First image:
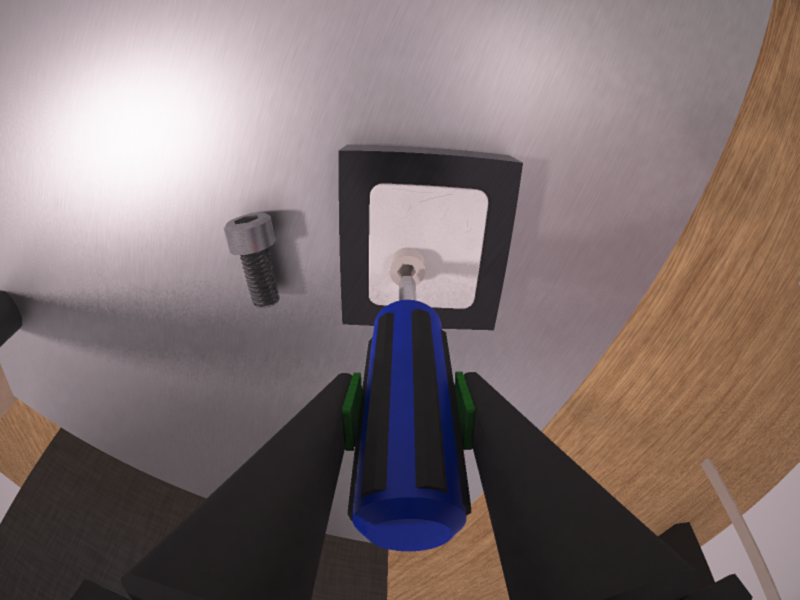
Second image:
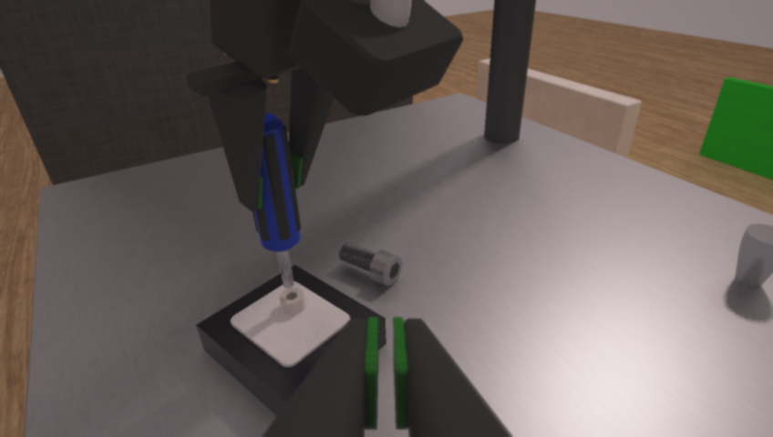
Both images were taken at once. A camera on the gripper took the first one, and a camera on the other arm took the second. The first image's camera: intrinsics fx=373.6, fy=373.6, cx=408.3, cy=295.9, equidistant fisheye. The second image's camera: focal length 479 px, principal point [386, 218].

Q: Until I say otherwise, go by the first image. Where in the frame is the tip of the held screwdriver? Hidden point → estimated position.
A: [407, 282]
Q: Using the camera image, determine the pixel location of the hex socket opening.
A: [407, 272]
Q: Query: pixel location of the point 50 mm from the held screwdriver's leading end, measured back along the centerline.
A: [407, 357]
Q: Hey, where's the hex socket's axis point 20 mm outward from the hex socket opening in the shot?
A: [407, 294]
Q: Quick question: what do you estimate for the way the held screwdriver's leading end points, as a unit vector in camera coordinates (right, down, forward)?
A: [-0.01, -0.49, 0.87]
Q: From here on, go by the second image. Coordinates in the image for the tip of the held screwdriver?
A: [288, 285]
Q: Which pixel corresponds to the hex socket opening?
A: [291, 295]
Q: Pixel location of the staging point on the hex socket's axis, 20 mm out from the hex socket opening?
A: [286, 270]
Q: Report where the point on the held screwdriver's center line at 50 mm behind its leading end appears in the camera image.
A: [276, 216]
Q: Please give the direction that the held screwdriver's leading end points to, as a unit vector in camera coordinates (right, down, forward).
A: [0.03, 0.85, 0.53]
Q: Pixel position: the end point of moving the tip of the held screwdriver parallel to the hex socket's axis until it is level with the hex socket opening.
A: [290, 294]
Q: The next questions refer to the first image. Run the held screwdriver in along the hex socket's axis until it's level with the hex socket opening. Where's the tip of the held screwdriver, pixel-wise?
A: [407, 274]
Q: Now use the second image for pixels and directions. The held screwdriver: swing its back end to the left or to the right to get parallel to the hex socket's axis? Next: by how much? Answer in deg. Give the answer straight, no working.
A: 0.0°
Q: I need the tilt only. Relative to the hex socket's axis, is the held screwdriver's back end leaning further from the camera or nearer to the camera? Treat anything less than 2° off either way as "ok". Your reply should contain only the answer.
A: ok
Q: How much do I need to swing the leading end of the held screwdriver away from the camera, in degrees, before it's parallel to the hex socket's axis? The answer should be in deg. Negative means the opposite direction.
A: 0.0
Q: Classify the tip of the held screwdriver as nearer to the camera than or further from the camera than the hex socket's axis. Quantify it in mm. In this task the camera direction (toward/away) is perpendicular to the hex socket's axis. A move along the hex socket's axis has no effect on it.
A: Further, 1 mm
